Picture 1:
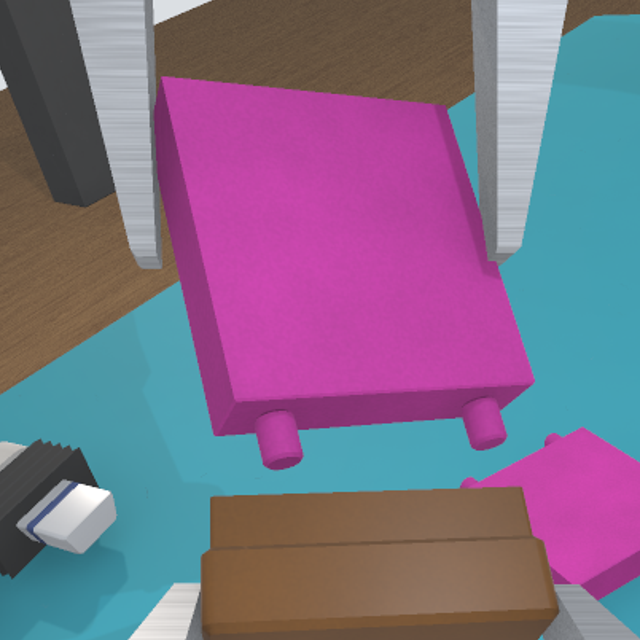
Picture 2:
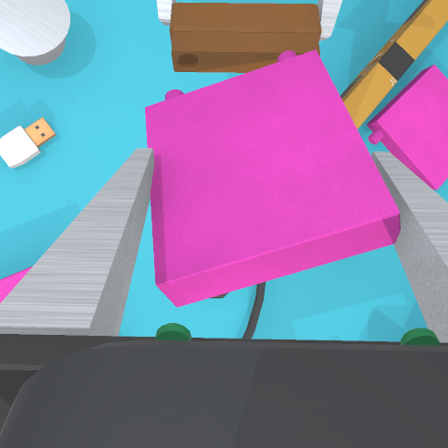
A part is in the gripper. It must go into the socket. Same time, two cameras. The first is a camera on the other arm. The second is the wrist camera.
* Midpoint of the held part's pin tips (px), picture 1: [393, 453]
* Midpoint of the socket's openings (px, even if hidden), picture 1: [365, 508]
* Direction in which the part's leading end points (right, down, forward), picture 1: [0.23, 0.94, -0.24]
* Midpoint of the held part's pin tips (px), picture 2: [230, 76]
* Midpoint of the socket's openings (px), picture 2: [245, 62]
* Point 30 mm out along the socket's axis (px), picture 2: [245, 134]
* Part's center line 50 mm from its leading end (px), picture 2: [261, 193]
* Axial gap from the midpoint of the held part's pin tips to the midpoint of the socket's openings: 9.0 mm
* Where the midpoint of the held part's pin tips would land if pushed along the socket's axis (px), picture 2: [230, 56]
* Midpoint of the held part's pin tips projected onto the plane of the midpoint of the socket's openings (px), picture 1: [399, 498]
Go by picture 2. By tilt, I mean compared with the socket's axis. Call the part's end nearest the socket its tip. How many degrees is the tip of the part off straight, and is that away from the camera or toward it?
13°, away from the camera
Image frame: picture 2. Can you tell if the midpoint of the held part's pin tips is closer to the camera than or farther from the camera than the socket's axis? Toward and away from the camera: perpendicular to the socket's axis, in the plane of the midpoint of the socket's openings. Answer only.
Closer
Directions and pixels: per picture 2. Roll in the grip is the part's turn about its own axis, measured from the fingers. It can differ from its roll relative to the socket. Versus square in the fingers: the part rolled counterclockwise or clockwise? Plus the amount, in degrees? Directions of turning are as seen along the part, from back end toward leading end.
Counterclockwise, 17 deg
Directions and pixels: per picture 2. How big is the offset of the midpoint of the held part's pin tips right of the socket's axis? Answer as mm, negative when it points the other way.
-5.3
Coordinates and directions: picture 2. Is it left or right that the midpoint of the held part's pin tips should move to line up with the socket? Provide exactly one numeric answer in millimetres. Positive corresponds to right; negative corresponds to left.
5.3
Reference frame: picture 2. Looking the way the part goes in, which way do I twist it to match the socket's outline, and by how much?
Clockwise, 16°
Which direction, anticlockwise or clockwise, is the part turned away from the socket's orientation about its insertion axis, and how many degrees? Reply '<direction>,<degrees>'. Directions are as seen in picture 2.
anticlockwise,16
